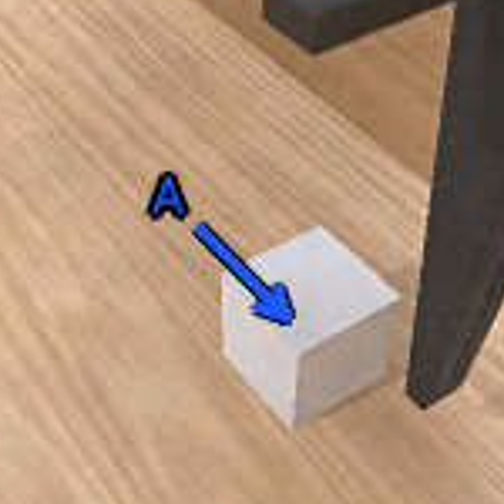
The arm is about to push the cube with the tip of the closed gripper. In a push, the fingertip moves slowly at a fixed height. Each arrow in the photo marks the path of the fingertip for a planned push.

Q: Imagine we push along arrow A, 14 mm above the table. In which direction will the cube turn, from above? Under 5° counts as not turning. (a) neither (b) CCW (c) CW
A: a
